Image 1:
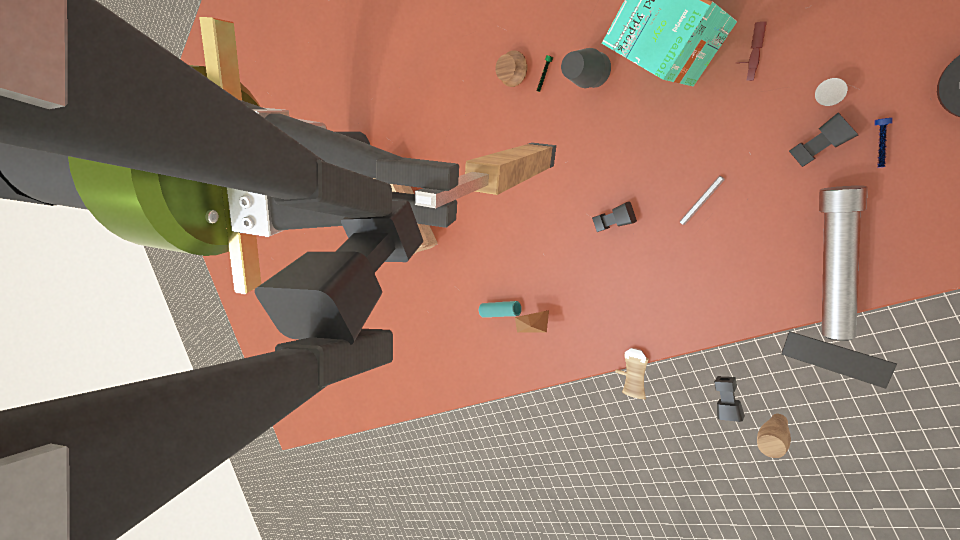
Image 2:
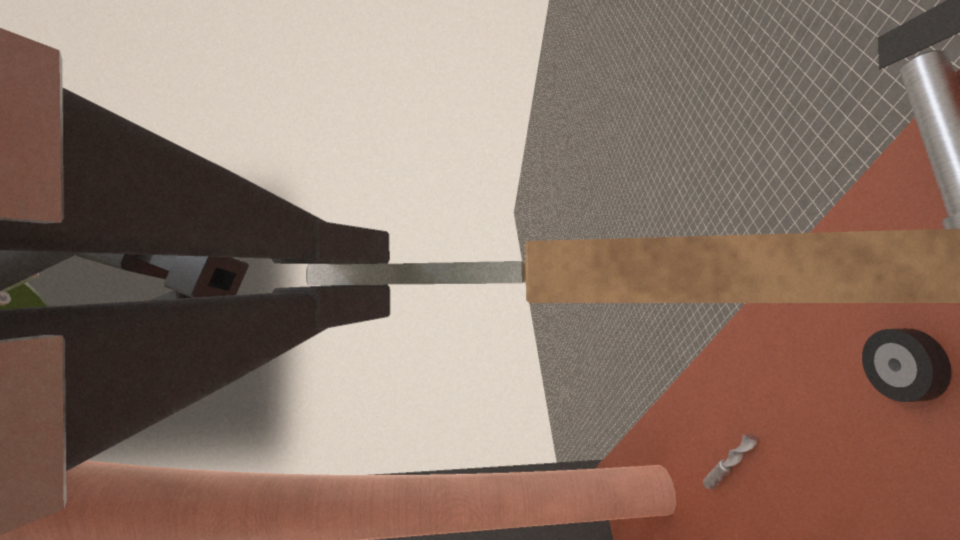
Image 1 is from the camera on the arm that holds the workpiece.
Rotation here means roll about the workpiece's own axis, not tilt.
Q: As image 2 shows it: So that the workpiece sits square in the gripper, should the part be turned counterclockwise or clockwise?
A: clockwise
